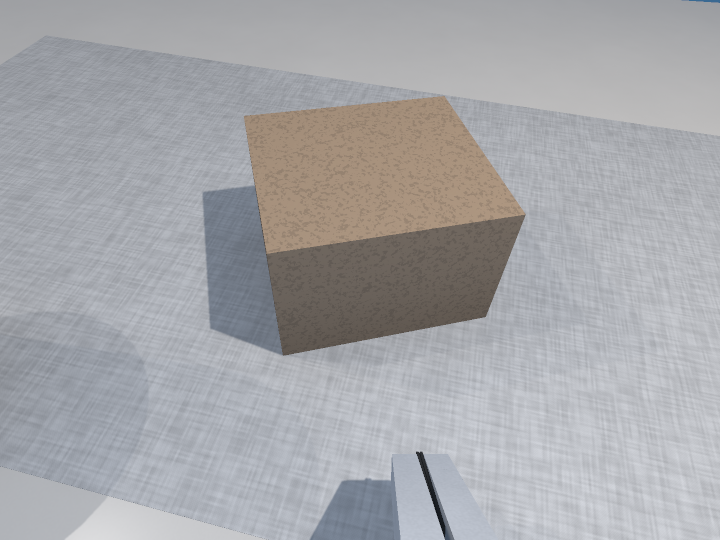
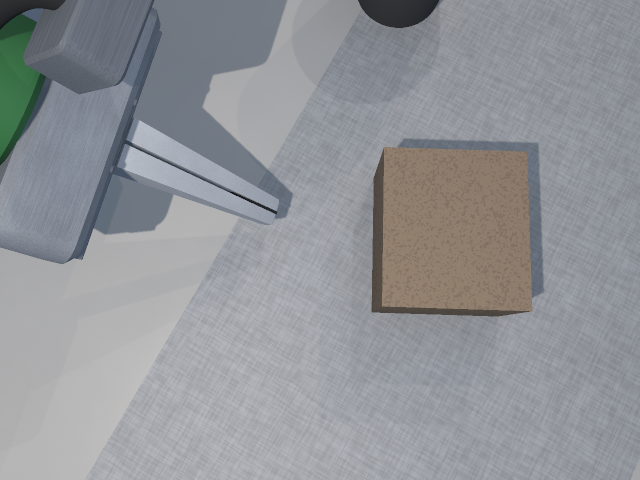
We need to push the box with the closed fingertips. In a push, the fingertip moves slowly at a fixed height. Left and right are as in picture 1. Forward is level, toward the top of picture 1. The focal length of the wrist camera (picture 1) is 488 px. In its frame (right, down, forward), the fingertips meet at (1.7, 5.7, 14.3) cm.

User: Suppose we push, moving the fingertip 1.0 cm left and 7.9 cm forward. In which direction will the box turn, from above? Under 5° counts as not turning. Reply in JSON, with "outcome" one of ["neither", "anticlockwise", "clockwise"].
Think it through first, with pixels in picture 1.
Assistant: The push goes from (418, 465) to (378, 263).
In picture 1, it goes mostly up.
The center of mass is at (367, 219).
The push's line passes through the center of mass.
Pushing up, through the center of mass, slides it with almost no turn.
Answer: {"outcome": "neither"}
